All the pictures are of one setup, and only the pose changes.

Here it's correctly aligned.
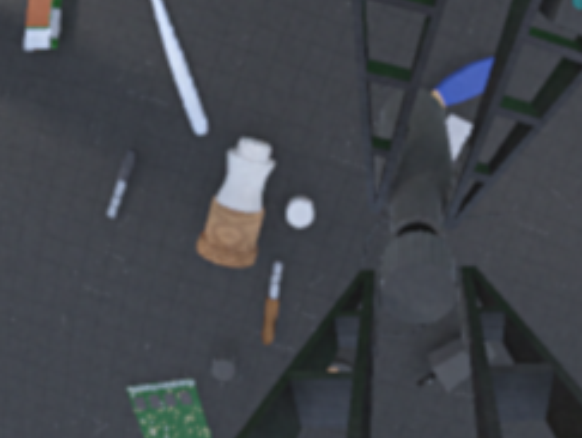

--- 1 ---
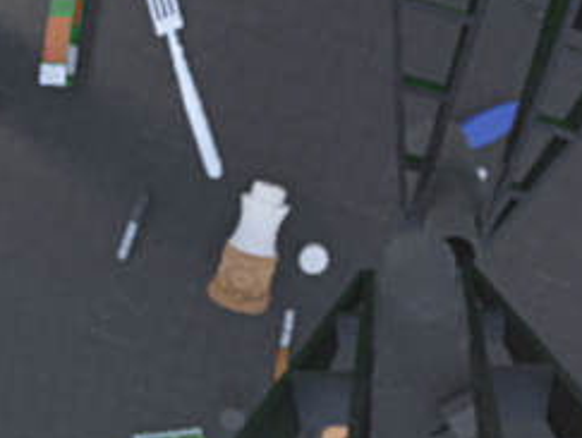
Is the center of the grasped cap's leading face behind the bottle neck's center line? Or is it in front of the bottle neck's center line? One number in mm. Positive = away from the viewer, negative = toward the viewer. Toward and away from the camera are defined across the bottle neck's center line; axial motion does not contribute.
-1.0
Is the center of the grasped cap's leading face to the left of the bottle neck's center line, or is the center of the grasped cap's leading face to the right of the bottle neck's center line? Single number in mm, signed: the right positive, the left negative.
-9.6
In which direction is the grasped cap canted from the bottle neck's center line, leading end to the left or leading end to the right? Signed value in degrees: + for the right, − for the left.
1
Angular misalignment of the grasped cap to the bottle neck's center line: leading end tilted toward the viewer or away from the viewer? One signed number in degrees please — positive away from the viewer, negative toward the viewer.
-5
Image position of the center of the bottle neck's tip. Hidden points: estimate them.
[453, 256]
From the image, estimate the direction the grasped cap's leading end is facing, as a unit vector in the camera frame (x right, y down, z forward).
[-0.01, -0.58, 0.82]

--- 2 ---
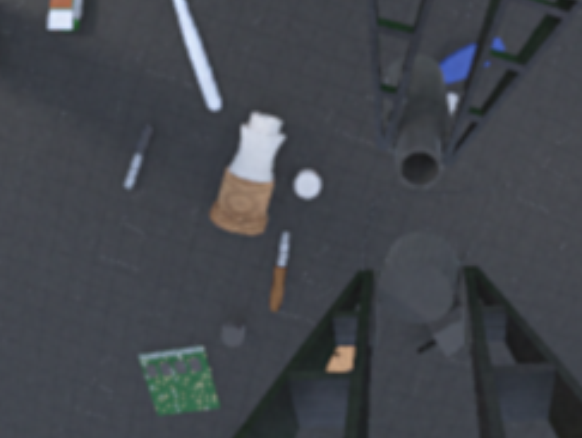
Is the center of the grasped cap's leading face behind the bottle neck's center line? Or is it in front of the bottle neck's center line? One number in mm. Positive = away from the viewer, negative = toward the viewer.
5.6
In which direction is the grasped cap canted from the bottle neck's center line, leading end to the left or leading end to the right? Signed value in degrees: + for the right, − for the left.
10
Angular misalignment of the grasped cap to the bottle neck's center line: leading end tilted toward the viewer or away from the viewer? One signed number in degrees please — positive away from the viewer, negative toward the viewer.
2
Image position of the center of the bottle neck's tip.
[419, 168]
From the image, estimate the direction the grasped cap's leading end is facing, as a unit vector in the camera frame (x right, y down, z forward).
[0.16, -0.57, 0.81]

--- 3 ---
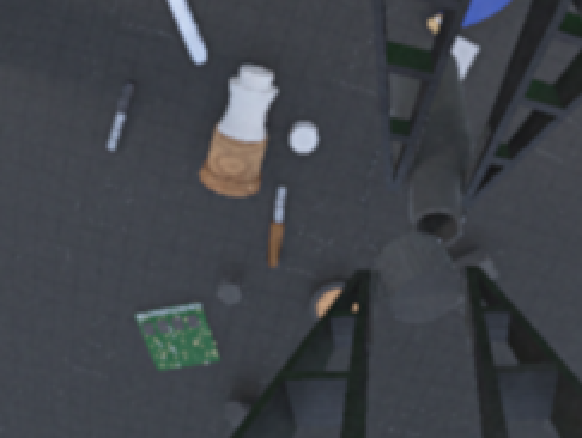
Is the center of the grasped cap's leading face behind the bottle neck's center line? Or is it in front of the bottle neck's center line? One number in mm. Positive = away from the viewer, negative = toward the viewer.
-1.4
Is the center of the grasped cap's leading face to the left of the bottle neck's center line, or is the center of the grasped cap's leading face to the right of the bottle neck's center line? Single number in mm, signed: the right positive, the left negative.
-8.0
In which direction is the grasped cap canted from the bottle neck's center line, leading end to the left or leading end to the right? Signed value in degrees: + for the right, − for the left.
-19
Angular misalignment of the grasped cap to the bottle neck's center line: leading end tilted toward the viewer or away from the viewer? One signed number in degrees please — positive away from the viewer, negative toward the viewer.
0
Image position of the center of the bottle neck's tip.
[437, 228]
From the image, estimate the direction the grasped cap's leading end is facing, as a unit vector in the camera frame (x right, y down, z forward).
[-0.34, -0.69, 0.64]

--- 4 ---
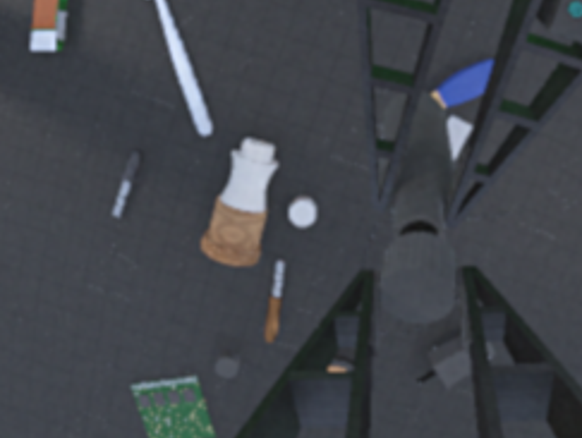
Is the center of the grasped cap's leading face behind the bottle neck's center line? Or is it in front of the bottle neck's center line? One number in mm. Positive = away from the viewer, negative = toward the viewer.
-3.9
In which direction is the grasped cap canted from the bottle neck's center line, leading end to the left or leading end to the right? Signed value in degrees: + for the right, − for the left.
5
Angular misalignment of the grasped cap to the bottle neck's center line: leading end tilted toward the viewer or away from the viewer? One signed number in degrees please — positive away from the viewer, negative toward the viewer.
-6
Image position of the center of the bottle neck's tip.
[419, 238]
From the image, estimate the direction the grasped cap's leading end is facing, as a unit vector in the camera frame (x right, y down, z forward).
[0.06, -0.68, 0.73]

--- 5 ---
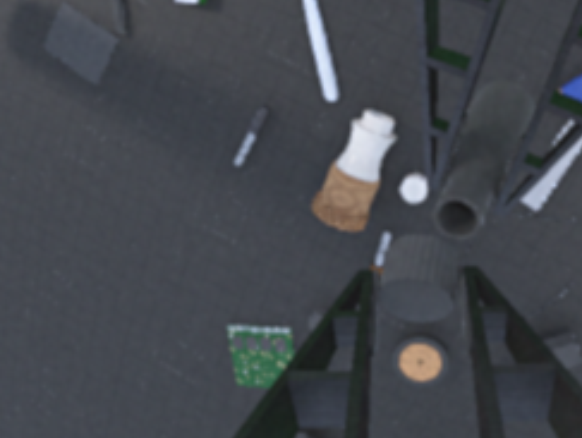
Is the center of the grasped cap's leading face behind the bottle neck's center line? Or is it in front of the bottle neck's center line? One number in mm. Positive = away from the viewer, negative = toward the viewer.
-0.8
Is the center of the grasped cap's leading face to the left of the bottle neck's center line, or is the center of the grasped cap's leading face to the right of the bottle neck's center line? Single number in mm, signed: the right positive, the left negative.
-3.9
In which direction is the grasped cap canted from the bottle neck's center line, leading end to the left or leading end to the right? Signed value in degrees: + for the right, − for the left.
-11
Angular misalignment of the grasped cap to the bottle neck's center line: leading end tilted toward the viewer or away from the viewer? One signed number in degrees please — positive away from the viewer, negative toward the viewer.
-13
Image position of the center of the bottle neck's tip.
[456, 218]
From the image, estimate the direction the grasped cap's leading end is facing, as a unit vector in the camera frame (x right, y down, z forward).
[0.15, -0.79, 0.59]

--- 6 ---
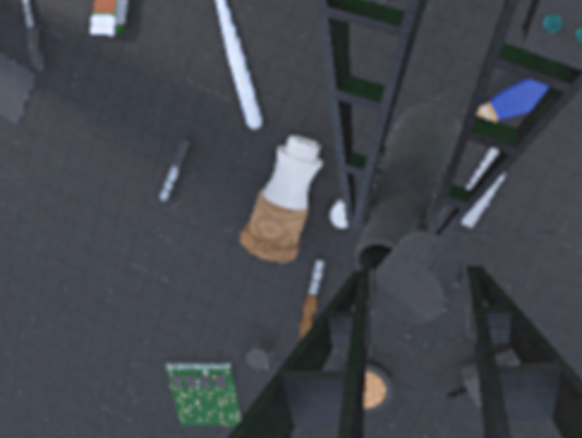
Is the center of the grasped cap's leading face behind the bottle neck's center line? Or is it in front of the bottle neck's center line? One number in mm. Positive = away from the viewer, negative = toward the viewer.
-7.5
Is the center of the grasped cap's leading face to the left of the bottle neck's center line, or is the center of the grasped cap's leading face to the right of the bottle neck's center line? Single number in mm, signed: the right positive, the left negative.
12.7
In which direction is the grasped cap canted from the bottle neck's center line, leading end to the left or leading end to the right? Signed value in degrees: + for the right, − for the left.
13
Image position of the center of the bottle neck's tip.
[379, 262]
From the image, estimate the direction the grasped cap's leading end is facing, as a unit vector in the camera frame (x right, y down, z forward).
[0.38, -0.54, 0.75]

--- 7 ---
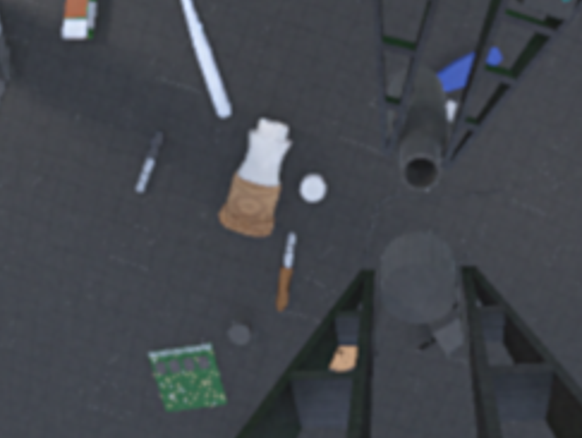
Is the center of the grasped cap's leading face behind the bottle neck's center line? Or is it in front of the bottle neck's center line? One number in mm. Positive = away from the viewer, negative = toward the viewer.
-4.2
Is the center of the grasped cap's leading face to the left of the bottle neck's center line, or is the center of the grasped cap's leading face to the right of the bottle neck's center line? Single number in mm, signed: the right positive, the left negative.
-2.0
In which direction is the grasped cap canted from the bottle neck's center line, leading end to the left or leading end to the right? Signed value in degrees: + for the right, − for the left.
0
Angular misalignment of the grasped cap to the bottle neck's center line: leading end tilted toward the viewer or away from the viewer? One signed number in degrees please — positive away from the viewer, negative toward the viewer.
0
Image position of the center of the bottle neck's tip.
[420, 173]
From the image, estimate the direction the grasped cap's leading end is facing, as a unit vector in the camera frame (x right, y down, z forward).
[-0.02, -0.59, 0.80]
